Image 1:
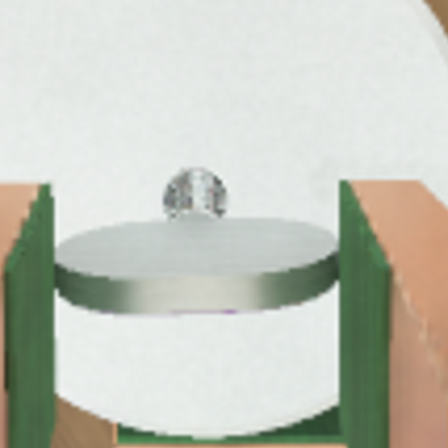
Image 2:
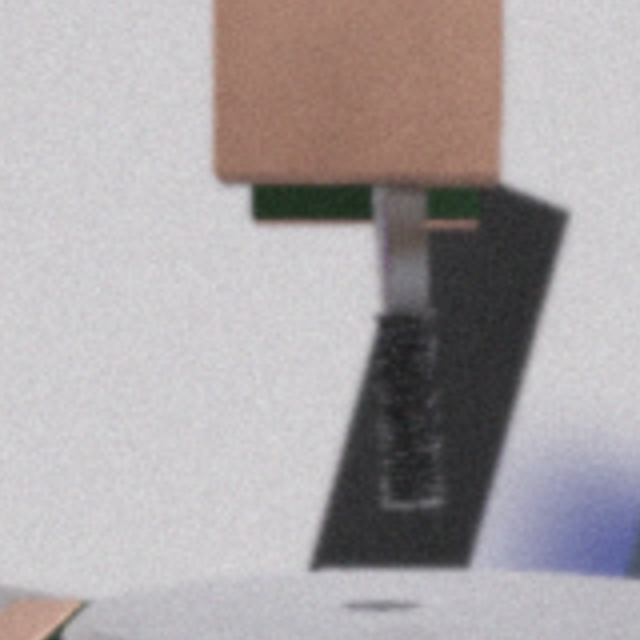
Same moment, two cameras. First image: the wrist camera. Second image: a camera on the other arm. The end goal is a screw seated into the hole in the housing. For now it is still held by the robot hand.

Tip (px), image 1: (195, 192)
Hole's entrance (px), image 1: (195, 200)
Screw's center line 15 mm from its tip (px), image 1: (196, 238)
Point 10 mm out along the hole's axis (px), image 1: (196, 224)
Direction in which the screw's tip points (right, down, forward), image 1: [0.03, -0.14, 0.99]
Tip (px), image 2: (412, 504)
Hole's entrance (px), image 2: (381, 605)
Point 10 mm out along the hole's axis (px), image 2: (380, 474)
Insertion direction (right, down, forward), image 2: [0.00, 1.00, 0.03]
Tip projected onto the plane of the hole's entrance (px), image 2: (413, 605)
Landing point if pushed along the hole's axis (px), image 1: (195, 175)
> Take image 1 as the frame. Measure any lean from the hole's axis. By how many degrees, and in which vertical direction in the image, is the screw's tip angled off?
2.9° up
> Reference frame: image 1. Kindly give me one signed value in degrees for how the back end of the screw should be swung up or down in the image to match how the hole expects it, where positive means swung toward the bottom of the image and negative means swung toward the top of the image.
-2.9°
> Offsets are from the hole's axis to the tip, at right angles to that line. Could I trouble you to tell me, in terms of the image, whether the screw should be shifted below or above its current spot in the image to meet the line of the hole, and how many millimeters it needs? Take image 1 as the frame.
Below, 2.4 mm
